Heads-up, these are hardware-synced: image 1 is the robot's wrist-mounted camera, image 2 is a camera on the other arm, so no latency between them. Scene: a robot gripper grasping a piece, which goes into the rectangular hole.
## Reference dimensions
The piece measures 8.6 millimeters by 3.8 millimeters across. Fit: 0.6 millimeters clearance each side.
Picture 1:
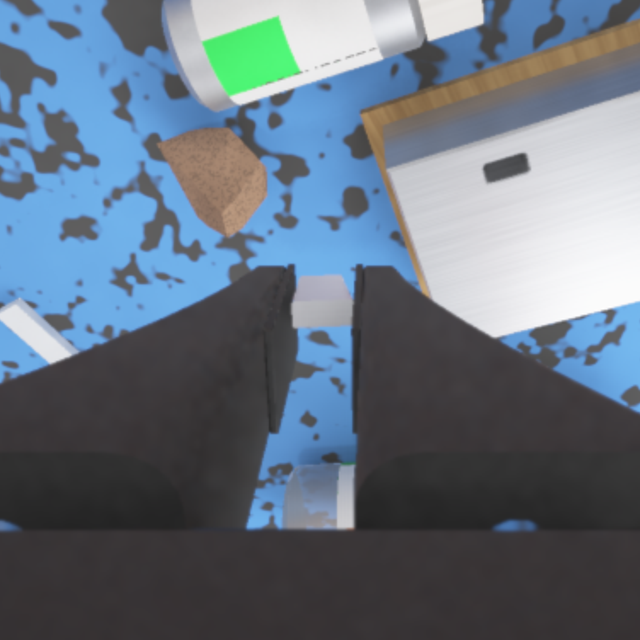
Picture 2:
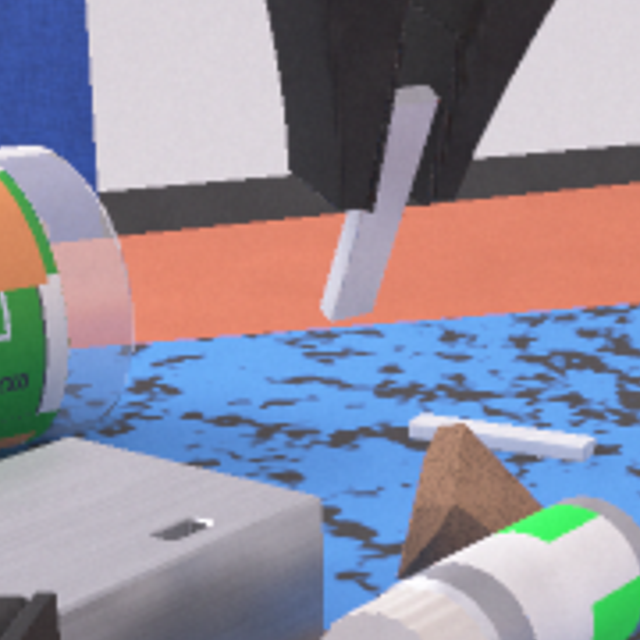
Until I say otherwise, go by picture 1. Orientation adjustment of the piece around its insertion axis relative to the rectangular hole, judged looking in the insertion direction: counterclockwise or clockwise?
counterclockwise
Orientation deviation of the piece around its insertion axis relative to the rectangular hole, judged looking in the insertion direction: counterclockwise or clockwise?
clockwise
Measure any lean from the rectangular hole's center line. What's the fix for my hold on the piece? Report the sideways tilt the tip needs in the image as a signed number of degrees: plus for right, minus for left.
8°
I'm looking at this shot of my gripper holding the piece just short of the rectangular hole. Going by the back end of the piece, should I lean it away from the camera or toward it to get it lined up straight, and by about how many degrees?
Away from the camera, 29°
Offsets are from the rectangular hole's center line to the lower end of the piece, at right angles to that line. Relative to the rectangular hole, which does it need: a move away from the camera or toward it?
toward
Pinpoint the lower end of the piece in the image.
(321, 284)
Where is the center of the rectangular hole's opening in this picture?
(506, 168)
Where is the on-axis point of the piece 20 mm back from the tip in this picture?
(321, 295)
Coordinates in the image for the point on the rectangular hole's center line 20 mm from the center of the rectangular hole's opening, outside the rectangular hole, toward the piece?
(524, 212)
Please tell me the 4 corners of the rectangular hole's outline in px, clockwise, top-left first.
(482, 165), (526, 152), (530, 171), (487, 184)
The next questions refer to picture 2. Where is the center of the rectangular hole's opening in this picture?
(181, 528)
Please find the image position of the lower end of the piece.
(346, 309)
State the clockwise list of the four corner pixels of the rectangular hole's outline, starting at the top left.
(148, 534), (190, 517), (214, 523), (173, 541)
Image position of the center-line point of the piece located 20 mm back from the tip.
(374, 215)
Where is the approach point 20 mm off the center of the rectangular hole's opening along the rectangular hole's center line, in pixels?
(175, 405)
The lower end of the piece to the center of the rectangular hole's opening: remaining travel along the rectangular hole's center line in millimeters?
26.6 mm
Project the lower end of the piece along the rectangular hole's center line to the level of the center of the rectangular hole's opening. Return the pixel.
(347, 461)
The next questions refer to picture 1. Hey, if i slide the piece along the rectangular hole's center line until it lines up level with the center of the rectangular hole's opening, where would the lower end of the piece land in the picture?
(325, 219)
